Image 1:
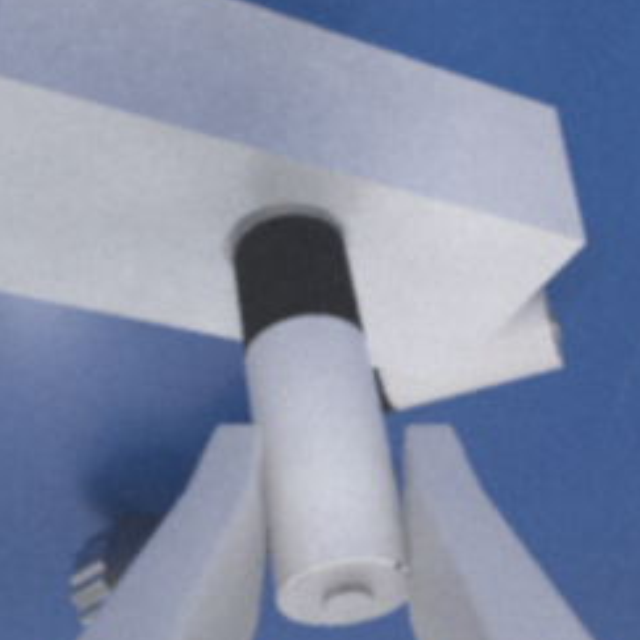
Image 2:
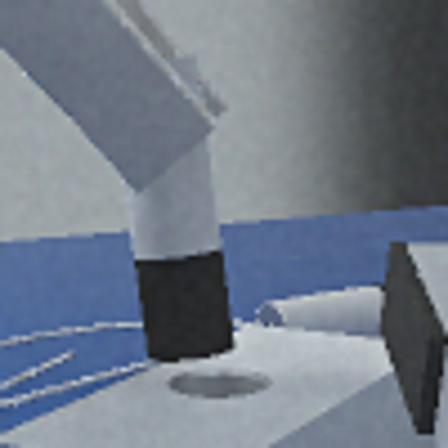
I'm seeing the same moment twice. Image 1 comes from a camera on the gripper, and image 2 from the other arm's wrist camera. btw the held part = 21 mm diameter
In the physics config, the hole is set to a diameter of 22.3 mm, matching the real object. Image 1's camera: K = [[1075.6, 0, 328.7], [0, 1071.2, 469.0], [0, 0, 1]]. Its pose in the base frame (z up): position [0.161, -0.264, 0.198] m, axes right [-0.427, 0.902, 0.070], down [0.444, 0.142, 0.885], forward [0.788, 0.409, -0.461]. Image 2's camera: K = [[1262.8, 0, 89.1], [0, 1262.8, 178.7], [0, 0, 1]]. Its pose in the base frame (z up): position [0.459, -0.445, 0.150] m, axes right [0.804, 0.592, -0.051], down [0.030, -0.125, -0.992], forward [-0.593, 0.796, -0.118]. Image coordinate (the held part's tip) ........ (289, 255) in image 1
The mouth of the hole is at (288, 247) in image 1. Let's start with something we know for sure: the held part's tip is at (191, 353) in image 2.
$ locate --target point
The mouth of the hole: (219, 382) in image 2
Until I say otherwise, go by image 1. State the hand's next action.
Tilt the held part's tail end 4° left and 6° away from the camera, pivoting on its tip. Shift the held part 6.5 mm away from the camera. Then guide it straight in.
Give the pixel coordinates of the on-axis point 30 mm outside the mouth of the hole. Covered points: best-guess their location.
(296, 379)
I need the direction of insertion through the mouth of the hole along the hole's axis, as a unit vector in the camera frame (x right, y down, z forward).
[-0.07, -0.88, 0.46]
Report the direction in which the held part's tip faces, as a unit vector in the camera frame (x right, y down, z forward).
[-0.14, -0.83, 0.54]
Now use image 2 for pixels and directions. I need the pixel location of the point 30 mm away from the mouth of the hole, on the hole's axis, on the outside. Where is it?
(214, 258)
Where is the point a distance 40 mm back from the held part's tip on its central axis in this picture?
(169, 187)
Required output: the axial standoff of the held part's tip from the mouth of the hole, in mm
7.1 mm
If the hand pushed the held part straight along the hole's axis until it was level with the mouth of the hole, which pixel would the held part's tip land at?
(192, 382)
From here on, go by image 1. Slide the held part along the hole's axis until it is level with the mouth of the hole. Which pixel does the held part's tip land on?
(287, 225)
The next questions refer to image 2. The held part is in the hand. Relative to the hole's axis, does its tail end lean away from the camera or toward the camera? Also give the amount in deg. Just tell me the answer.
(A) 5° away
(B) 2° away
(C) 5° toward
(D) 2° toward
A
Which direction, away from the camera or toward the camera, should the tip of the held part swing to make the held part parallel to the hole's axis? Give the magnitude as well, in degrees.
Away, 5°
